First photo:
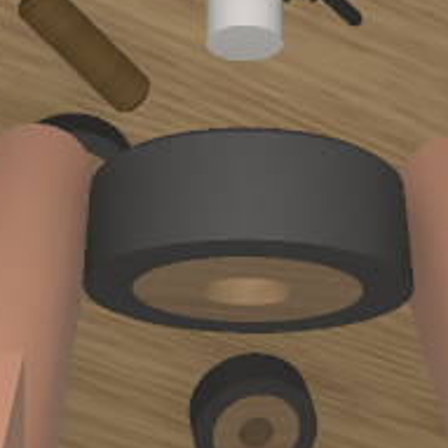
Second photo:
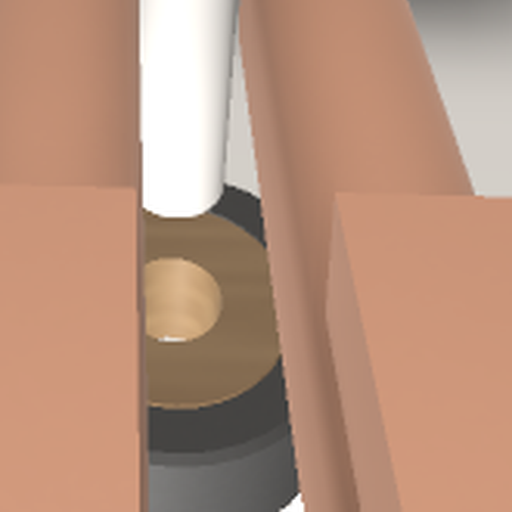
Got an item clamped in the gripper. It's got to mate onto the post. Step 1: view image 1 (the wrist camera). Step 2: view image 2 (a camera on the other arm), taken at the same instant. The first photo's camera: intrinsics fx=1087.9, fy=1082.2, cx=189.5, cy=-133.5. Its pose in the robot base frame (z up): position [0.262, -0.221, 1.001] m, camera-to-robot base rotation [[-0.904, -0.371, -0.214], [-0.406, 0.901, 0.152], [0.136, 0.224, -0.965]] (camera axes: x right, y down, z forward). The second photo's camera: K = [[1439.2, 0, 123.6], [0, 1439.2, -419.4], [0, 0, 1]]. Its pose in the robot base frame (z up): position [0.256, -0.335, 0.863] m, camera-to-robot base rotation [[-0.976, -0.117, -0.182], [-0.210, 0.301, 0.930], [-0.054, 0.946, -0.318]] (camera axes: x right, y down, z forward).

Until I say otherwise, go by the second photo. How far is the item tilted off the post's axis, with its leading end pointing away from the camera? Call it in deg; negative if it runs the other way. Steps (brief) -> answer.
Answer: Leading end at [172, 298]
10 mm back along its center line: [169, 365]
If it were straight, that would be at [169, 365]
The difference has a component of 0.0 px toward the camera
At about 8.08 px/mm, that's 0.0 / 8.08 = 0.0 mm
Its rear end leans asin(0.0 / 10) = 0° that way
Answer: 0
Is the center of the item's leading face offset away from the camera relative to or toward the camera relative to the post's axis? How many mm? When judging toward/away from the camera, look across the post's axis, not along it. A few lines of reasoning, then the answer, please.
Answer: The second photo: leading end at [172, 298], post at [175, 179]
The first photo: leading end at [246, 187], post at [244, 43]
Let g be the gap along the axis, d the offset away from the second photo's camera, and s the offset to the right in the second photo
s ≈ 0.4 mm
In the second photo it looks 11.8 mm out along the axis: 0.71 g - 0.71 d = 11.8
In the first photo it looks 16.8 mm out along the axis: 0.89 g + 0.45 d + 0.11 s = 16.8
Solving: g = 18.1 mm, d = 1.5 mm
Answer: Away, 1.5 mm
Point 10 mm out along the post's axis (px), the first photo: [245, 117]
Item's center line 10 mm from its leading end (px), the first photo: [246, 273]
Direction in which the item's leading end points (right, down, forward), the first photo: [0.02, -0.80, 0.60]
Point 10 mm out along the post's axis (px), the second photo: [171, 252]
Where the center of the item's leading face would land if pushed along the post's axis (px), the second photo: [180, 168]
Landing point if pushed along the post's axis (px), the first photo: [244, 49]
